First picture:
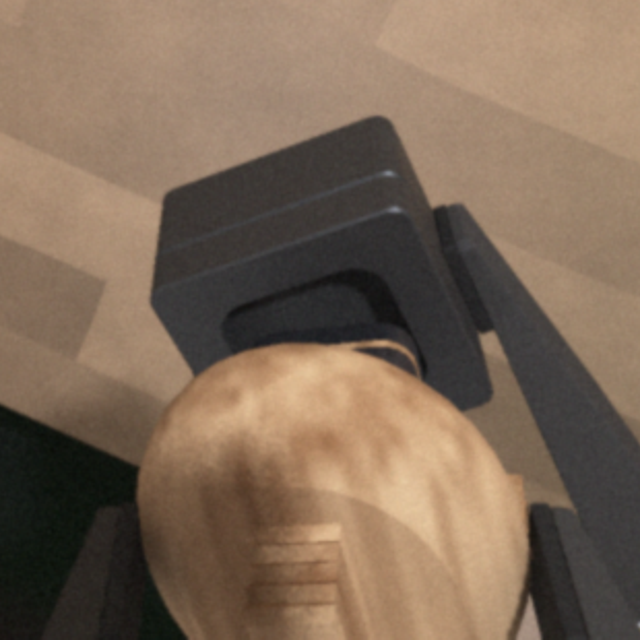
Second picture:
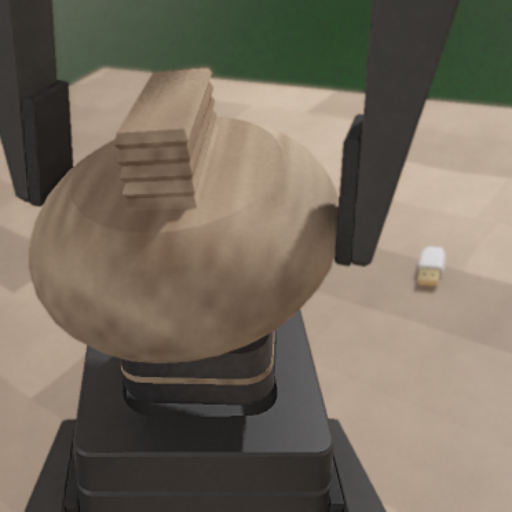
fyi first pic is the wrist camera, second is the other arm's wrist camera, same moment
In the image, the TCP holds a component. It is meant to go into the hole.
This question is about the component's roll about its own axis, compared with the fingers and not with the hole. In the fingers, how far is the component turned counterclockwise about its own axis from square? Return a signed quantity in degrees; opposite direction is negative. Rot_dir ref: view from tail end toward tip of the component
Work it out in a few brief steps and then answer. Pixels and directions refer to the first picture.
Across its tip, its midline runs from (268, 395) to (422, 381)
Square in the fingers, that would run from (265, 382) to (423, 394)
So it's rolled about 12° counterclockwise
Answer: 12
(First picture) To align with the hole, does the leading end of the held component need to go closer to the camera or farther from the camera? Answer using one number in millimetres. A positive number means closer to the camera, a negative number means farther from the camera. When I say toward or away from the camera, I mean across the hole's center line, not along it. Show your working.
The first picture: tip at (343, 388), hole at (325, 350)
The second picture: tip at (204, 354), hole at (198, 357)
Let g be the gap along the axis, d the offset away from the first picture's camera, and s the offset to the right in the first picture
s ≈ 2.1 mm
In the first picture it looks 5.2 mm out along the axis: 0.69 g + 0.72 d - 0.01 s = 5.2
In the second picture it looks 0.5 mm out along the axis: 0.73 g - 0.65 d - 0.2 s = 0.5
Solving: g = 4.2 mm, d = 3.3 mm
Answer: 3.3
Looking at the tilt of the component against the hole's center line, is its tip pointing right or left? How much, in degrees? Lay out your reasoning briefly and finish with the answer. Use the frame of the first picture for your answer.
Tip at (343, 388)
30 mm back along its center line: (327, 582)
If it were straight, that would be at (362, 588)
The difference has a component of 34.5 px left
At about 8.87 px/mm, that's 34.5 / 8.87 = 3.9 mm
Its tail end leans asin(3.9 / 30) = 7° that way, so its tip points right
Answer: 7° right
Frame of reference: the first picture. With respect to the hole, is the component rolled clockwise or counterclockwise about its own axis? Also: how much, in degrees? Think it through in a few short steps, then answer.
Across its tip, its midline runs from (268, 395) to (422, 381)
Matched to the hole, that would run from (272, 404) to (418, 372)
So it's rolled about 9° clockwise
Answer: 9° clockwise
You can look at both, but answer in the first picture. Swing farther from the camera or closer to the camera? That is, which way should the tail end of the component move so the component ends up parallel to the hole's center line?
Farther
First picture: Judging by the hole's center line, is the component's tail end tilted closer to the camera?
Yes
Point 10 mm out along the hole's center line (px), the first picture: (329, 405)
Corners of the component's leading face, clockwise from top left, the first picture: (248, 335), (406, 319), (436, 440), (286, 451)
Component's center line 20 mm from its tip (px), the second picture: (188, 245)
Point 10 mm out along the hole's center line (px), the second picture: (197, 309)
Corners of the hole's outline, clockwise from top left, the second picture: (128, 309), (262, 308), (282, 415), (120, 416)
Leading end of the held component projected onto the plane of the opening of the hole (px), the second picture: (204, 374)
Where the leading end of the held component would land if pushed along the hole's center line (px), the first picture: (341, 366)
